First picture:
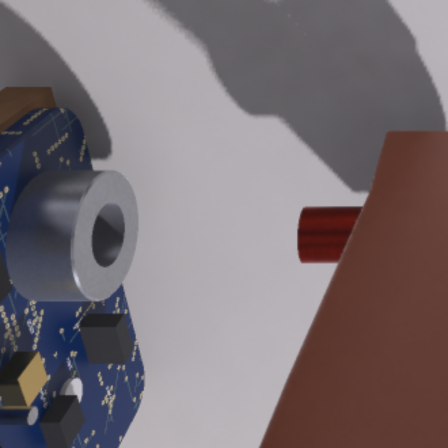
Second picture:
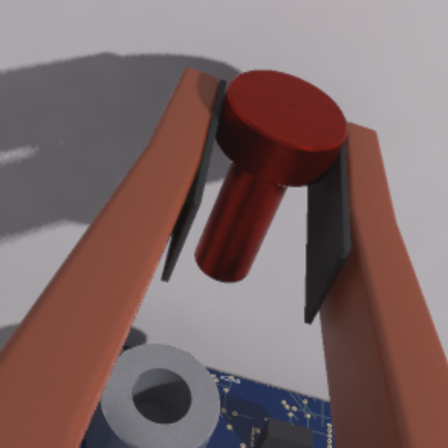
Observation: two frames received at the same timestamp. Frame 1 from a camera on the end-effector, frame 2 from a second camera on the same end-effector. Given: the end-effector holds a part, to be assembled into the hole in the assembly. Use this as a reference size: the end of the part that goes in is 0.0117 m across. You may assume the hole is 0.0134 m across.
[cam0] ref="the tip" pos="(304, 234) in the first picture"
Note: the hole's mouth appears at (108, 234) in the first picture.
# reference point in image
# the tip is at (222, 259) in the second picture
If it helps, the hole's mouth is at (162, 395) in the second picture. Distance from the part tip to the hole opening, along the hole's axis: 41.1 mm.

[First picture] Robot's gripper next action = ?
It's lined up and straight, so guide it straight in.

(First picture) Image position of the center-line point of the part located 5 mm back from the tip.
(327, 234)

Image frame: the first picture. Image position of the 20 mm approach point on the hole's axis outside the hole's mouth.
(204, 234)

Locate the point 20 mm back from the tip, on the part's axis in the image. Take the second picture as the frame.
(256, 183)

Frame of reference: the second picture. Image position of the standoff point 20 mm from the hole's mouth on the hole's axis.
(190, 332)

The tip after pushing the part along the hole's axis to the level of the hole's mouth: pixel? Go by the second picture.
(162, 395)

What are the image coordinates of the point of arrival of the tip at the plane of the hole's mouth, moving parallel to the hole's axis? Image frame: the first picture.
(108, 234)

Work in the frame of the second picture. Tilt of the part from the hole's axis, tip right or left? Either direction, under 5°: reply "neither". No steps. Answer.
neither
